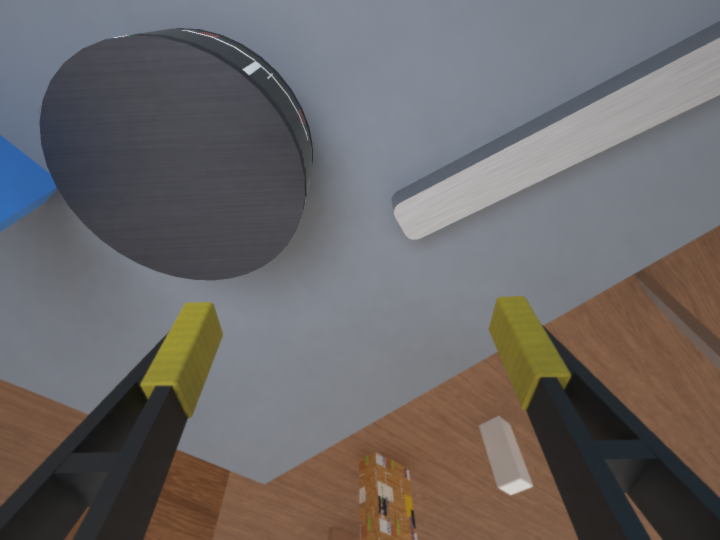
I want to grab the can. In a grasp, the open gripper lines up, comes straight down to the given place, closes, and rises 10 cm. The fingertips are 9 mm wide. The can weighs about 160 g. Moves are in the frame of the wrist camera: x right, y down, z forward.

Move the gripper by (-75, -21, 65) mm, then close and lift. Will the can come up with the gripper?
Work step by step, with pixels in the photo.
Open fingertips: (101, 249) and (263, 246)
Their height above the table: 21 mm
Way in: a finger hits the can at (256, 254).
Answer: No.

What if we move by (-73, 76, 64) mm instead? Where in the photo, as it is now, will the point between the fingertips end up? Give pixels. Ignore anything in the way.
(186, 477)

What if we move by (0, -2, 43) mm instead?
(357, 295)
